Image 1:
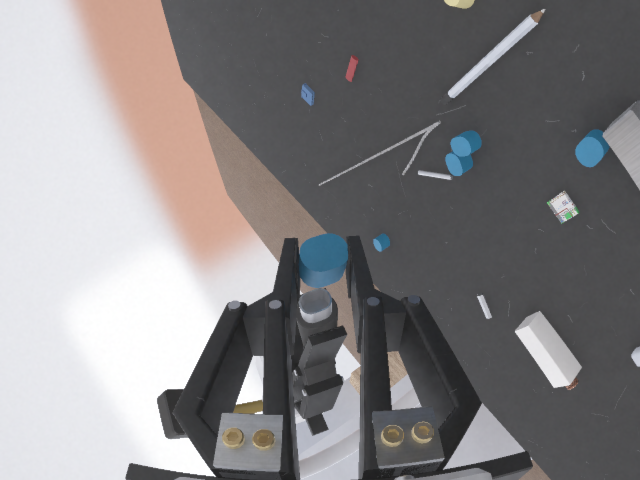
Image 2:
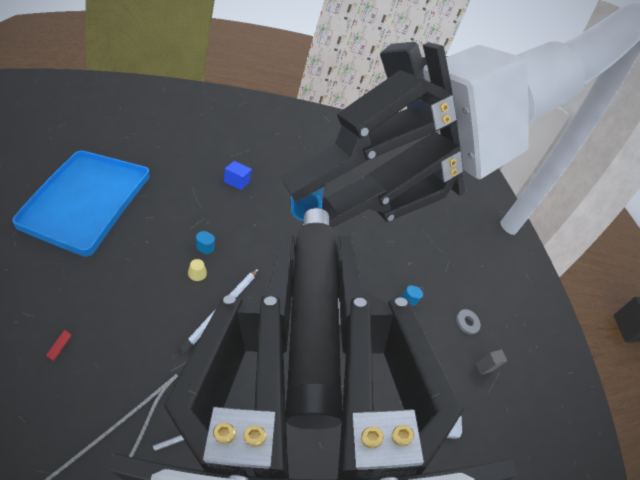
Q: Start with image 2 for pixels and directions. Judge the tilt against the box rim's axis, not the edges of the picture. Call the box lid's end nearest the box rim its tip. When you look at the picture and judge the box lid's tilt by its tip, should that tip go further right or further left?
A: The tip should go further right.
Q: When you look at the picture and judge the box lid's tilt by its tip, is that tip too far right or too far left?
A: The tip is too far left.
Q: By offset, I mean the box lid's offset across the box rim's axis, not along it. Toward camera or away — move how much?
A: 6.8 mm toward the camera.
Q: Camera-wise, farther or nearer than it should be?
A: Farther
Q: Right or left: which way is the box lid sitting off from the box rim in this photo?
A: left
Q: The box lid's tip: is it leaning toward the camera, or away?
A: toward
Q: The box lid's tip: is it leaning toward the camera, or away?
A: toward
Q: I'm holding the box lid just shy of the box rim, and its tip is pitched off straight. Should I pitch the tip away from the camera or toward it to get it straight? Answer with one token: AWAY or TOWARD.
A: AWAY
